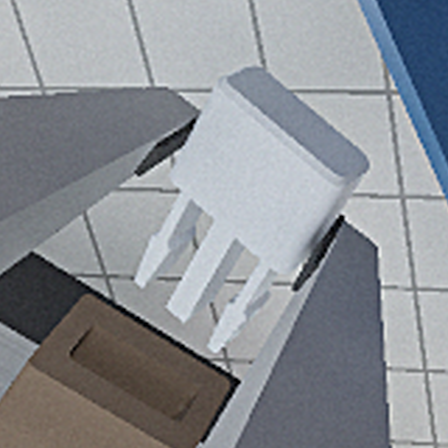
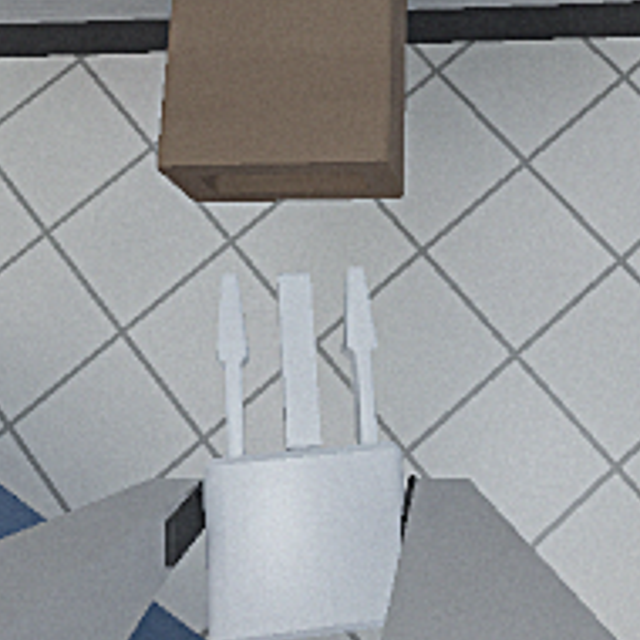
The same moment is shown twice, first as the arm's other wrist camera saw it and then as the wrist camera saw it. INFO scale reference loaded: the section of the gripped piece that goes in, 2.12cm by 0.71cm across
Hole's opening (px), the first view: (136, 373)
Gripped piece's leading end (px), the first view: (189, 305)
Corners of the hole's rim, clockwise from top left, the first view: (93, 322), (201, 388), (180, 424), (66, 356)
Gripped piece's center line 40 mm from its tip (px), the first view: (282, 145)
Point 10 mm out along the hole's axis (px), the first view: (162, 341)
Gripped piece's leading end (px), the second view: (292, 277)
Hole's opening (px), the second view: (285, 183)
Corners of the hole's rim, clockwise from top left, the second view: (197, 176), (360, 172), (369, 189), (215, 193)
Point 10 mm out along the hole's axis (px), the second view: (281, 255)
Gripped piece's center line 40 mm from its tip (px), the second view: (311, 585)
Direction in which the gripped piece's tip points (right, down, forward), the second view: [-0.11, -0.95, 0.30]
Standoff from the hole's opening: 1.13 cm
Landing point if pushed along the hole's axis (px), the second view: (296, 199)
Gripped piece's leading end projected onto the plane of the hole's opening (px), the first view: (160, 340)
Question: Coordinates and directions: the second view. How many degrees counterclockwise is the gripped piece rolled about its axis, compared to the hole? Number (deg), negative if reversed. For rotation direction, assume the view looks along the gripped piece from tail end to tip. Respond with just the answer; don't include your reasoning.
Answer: -16
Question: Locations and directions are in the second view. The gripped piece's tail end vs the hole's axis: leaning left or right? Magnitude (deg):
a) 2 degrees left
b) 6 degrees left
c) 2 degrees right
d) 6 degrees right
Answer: d
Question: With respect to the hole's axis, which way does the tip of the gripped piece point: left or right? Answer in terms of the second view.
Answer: Left
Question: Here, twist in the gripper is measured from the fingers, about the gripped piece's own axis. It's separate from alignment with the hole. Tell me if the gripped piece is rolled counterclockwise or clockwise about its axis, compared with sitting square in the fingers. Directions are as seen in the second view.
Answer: Clockwise
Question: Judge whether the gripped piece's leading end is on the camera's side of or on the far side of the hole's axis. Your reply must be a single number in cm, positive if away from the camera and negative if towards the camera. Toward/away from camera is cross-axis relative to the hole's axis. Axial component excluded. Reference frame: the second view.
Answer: 0.74
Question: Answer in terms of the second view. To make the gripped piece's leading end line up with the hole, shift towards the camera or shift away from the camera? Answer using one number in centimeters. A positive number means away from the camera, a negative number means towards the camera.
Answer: -0.74
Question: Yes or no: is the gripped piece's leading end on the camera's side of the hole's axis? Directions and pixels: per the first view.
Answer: No
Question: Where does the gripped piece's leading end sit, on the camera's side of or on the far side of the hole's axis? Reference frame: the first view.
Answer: Far side
